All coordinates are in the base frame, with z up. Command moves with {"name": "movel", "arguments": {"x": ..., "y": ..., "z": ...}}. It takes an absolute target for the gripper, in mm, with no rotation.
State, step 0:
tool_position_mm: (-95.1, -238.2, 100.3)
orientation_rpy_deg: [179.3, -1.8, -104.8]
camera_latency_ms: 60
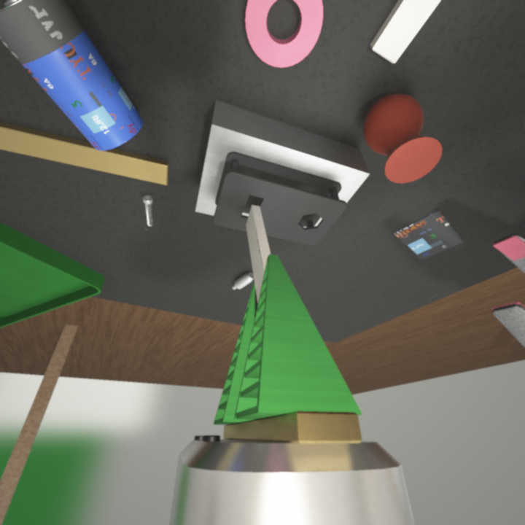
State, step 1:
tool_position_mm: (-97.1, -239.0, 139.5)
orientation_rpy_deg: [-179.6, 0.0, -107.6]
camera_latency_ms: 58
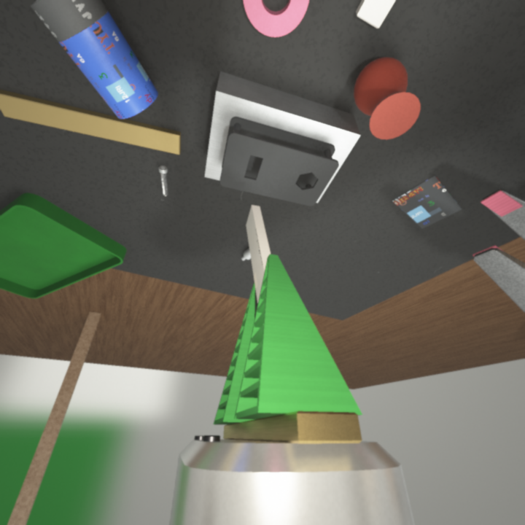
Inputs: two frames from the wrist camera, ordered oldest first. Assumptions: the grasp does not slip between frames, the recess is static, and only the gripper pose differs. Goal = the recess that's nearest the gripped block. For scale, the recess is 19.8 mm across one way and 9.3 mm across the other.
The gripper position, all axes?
(-97.1, -239.0, 139.5)
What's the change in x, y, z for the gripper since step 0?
(-2.0, -0.8, 39.2)
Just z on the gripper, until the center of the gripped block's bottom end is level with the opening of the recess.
{"name": "movel", "arguments": {"x": -97.1, "y": -239.0, "z": 98.1}}
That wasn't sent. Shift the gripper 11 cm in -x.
{"name": "movel", "arguments": {"x": -207.1, "y": -239.0, "z": 139.5}}
